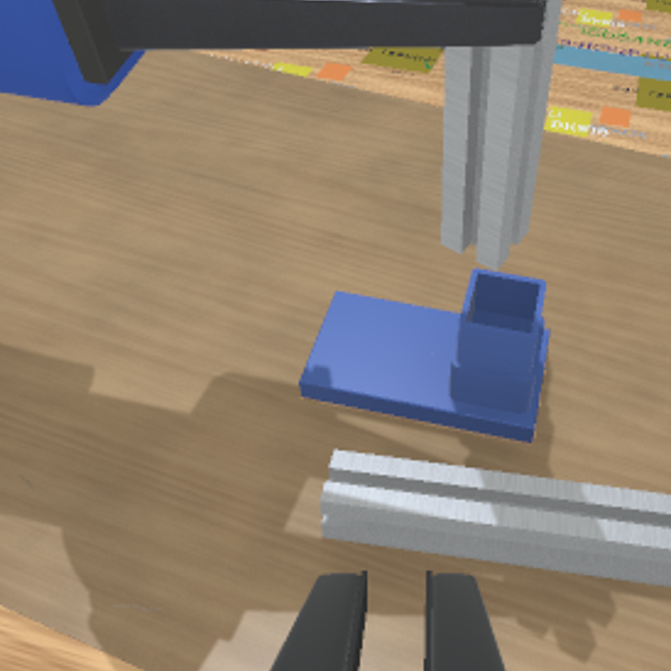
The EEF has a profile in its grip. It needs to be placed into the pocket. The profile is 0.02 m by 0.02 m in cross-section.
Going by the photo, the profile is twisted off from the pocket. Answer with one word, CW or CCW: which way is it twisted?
CW
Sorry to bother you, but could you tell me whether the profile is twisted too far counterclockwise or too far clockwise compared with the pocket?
Clockwise
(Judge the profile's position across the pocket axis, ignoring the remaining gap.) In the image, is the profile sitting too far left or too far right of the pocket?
Left
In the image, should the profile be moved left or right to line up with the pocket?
Right
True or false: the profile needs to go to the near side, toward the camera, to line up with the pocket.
True
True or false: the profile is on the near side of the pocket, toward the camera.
False
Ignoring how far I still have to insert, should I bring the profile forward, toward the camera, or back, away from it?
I should bring it forward.
